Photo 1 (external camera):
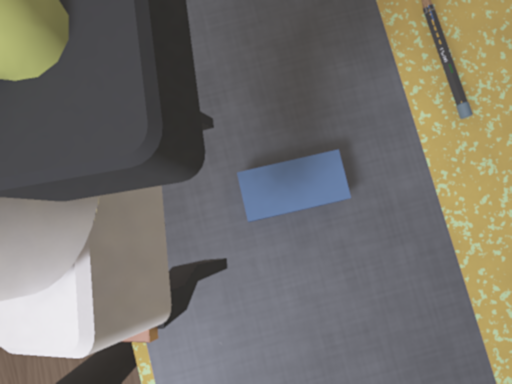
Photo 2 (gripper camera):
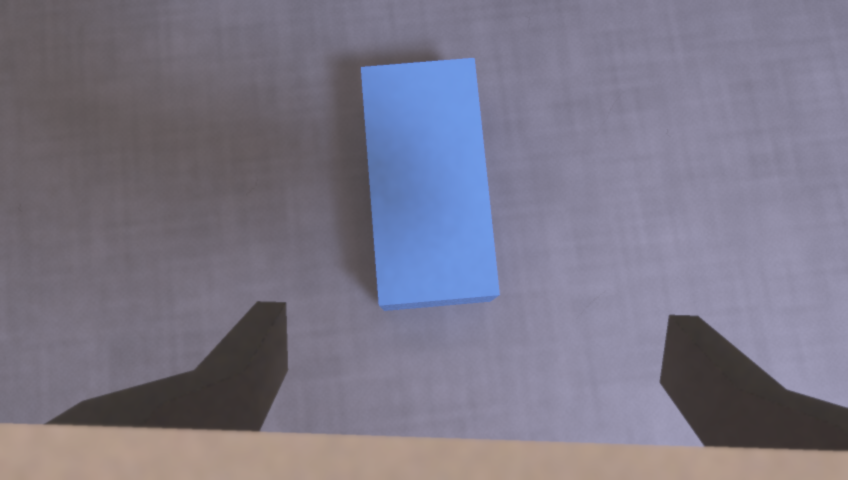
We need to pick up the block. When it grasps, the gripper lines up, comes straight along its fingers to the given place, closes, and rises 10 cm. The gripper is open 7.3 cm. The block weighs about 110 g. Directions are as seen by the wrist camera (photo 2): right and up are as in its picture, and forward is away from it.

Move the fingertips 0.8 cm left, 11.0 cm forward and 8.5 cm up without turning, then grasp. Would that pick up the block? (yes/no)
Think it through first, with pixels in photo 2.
Open fingertips: (327, 58) and (529, 64)
Their height above the table: 3.7 cm
Way in: clear.
Between the pads: nothing. They close 0.2 cm short of it.
Answer: no
